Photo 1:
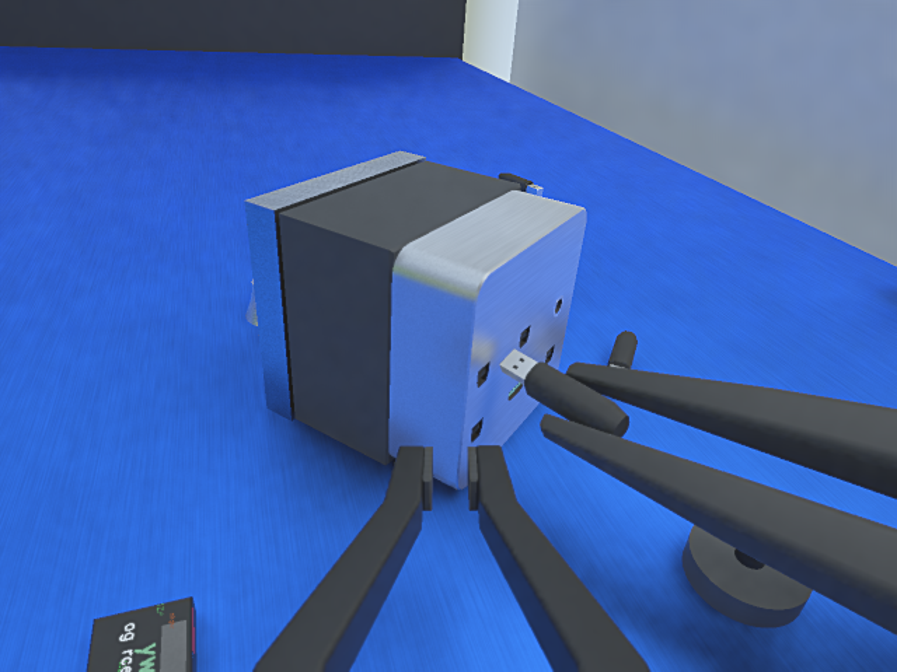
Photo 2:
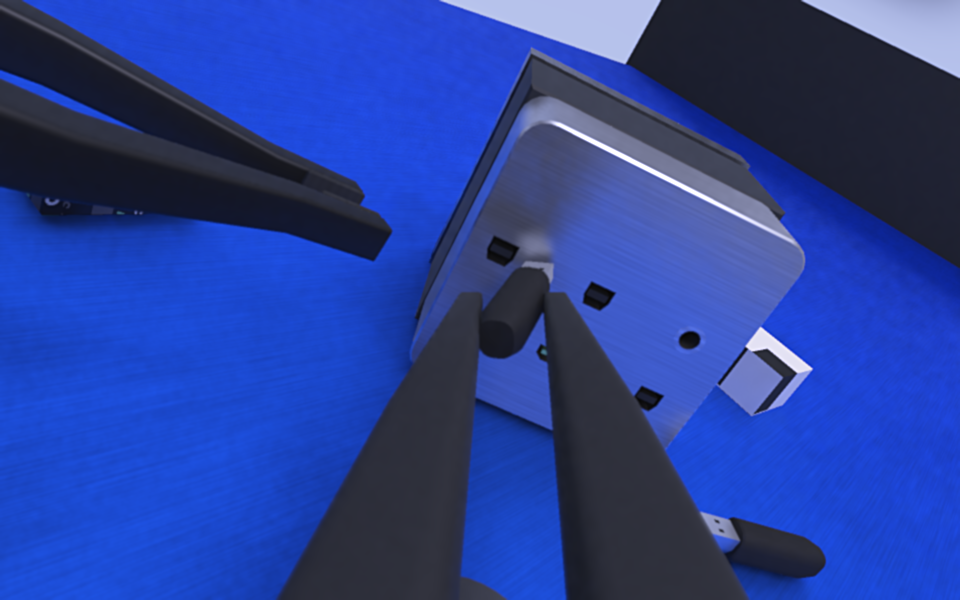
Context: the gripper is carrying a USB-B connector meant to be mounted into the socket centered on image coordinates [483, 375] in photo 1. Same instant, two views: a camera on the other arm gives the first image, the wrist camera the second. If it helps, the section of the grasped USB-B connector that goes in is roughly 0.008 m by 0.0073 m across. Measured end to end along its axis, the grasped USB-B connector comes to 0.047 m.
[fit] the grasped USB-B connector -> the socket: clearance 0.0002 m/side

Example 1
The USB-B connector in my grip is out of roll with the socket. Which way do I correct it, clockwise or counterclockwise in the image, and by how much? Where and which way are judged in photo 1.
Clockwise, by 27°.
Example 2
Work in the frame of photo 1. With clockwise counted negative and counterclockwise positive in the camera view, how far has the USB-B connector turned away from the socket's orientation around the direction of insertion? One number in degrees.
+27°
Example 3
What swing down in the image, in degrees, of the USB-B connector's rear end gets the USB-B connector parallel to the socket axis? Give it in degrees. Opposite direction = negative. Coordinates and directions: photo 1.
-8
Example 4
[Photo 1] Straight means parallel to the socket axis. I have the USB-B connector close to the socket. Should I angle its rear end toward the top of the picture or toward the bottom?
Top
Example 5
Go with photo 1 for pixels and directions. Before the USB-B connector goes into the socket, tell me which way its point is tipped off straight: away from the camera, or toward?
Away
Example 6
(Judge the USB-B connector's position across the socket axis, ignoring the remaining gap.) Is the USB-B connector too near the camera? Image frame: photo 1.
No
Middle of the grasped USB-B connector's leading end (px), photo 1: (508, 362)
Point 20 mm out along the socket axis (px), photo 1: (536, 397)
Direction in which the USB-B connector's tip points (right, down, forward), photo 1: [-0.69, -0.42, 0.59]
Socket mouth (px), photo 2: (501, 252)
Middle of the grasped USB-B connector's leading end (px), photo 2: (539, 274)
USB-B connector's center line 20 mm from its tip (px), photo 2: (523, 298)
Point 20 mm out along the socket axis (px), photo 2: (497, 282)
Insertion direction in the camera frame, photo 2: [0.06, -0.45, 0.89]
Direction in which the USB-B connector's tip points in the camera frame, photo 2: [0.28, -0.34, 0.90]
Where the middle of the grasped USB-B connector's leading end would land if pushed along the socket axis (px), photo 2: (539, 269)
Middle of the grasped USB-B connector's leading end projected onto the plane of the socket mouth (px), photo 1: (500, 359)
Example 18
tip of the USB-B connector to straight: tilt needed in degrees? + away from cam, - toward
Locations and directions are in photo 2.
-6°
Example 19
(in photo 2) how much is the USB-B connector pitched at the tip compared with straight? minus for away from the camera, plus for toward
-6°
